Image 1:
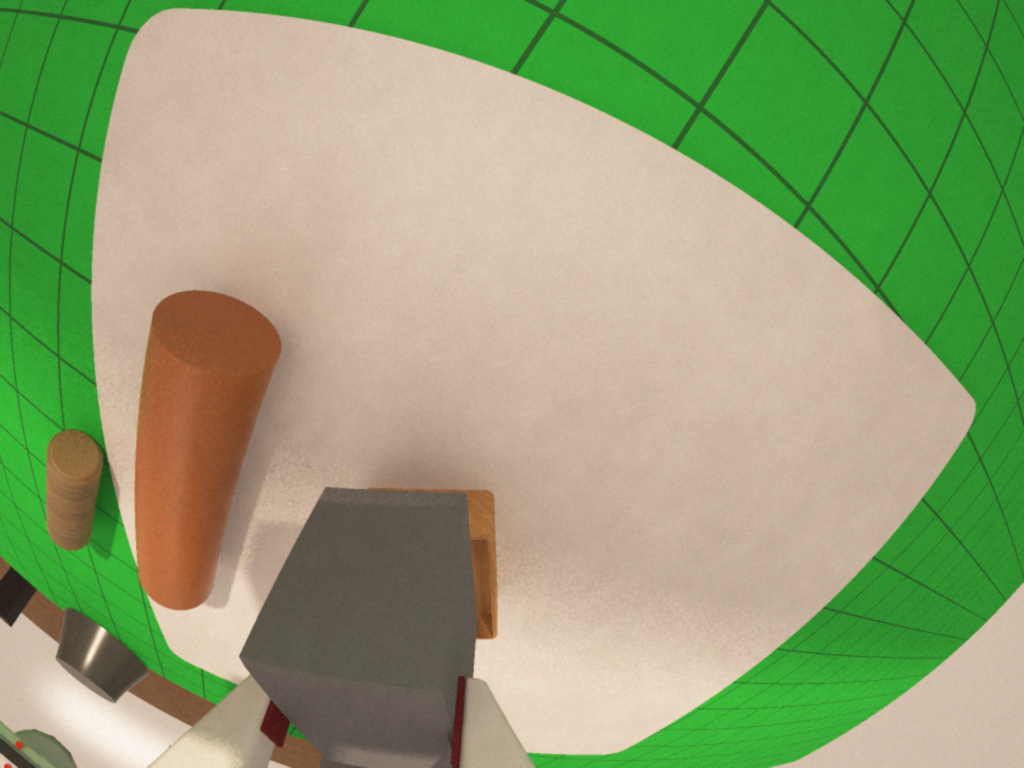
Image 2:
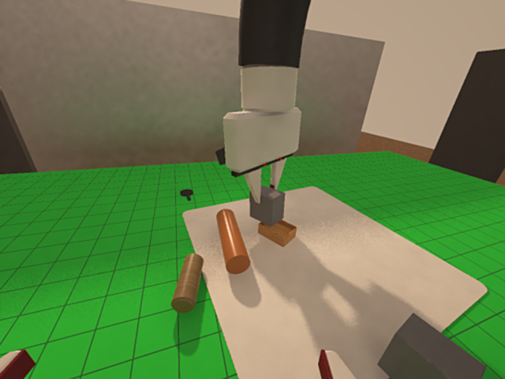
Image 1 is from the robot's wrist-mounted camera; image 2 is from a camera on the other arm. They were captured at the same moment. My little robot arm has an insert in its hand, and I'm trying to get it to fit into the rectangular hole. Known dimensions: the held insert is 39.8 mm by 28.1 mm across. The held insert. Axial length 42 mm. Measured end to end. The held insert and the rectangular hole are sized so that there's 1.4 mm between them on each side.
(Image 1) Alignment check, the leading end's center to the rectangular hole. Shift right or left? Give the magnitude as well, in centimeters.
Right, 0.62 cm
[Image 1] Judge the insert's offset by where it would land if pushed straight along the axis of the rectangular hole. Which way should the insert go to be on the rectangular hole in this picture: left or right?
right
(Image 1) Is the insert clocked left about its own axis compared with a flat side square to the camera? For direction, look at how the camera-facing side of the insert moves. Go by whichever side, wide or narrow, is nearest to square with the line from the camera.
Yes
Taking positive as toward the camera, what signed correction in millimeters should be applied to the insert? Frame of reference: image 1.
-18.1 mm
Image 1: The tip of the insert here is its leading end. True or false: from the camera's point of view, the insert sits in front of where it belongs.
True
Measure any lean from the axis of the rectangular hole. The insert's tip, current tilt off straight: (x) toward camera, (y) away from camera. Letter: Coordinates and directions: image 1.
y
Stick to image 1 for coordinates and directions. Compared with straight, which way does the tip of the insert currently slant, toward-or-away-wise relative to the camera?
Away from the camera
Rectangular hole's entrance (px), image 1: (429, 595)
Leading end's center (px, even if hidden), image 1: (408, 560)
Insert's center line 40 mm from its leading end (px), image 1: (369, 730)
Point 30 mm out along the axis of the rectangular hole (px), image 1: (415, 702)
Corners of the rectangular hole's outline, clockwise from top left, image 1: (351, 535), (487, 539), (493, 638), (386, 633)
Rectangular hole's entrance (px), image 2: (277, 225)
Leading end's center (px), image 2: (266, 217)
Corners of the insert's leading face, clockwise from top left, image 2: (250, 216), (261, 209), (282, 218), (271, 226)
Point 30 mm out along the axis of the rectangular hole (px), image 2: (279, 206)
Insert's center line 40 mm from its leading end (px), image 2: (267, 192)
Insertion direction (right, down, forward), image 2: [-0.05, 0.90, 0.44]
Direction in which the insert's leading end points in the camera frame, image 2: [0.00, 0.91, 0.42]
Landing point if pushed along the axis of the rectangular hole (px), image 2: (266, 220)
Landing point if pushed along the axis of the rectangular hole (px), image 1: (411, 545)
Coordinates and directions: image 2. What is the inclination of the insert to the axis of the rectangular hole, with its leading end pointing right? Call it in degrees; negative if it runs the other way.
+3
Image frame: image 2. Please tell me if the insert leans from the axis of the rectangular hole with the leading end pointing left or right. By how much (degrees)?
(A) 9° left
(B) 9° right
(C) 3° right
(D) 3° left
C
